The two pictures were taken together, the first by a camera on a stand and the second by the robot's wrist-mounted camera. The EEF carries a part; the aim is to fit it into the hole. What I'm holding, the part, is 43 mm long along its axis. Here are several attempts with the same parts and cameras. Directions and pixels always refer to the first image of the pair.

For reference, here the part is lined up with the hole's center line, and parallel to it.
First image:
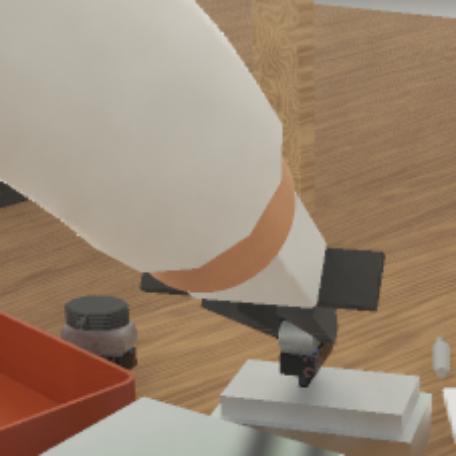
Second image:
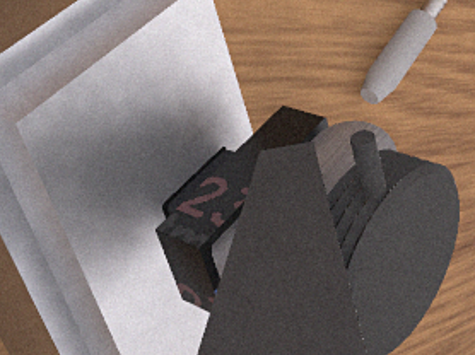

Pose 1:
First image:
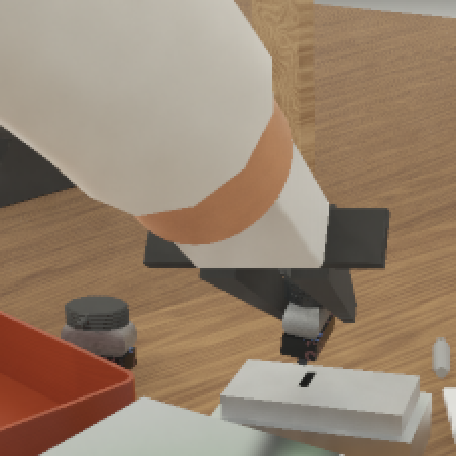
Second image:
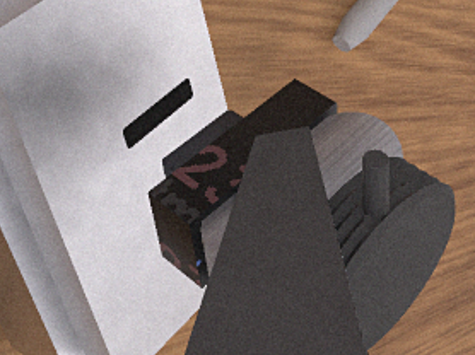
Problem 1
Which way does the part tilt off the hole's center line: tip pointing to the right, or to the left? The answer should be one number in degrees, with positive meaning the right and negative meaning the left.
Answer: -6

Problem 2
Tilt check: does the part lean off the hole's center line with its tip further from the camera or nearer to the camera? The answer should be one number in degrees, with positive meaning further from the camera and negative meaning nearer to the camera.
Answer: 6

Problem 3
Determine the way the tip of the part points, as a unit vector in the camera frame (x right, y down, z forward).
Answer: [-0.08, 0.85, 0.53]

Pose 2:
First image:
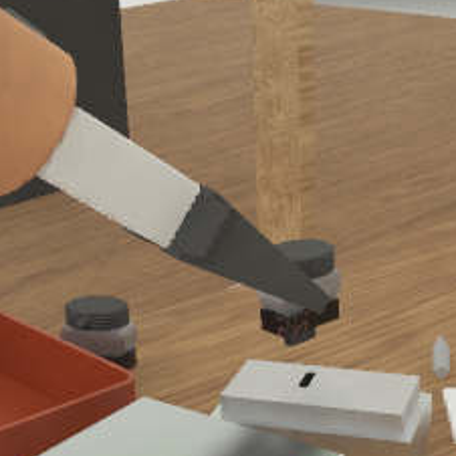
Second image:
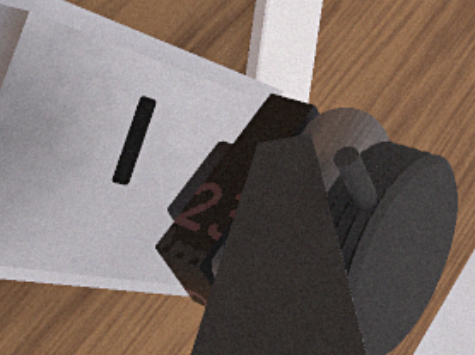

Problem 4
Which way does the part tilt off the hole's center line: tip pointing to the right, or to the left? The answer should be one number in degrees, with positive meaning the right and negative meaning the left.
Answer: -1

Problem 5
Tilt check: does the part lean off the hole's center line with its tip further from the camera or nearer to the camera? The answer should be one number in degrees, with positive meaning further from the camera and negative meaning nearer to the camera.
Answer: 0

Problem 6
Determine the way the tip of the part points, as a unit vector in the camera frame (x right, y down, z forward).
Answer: [0.02, 0.90, 0.43]

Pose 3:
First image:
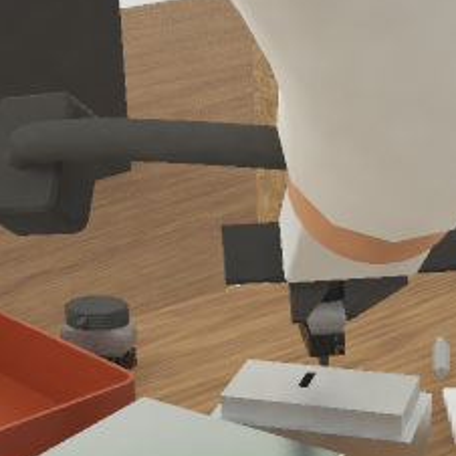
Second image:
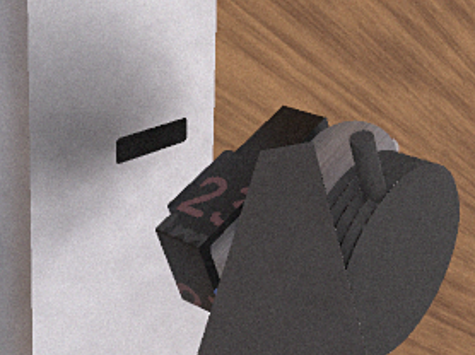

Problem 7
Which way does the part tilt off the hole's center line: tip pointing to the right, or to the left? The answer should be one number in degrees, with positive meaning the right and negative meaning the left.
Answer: 0

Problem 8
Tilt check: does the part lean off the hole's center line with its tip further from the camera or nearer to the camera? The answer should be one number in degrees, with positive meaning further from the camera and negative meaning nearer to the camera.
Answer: 0

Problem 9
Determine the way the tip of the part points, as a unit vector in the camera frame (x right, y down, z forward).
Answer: [0.03, 0.90, 0.43]
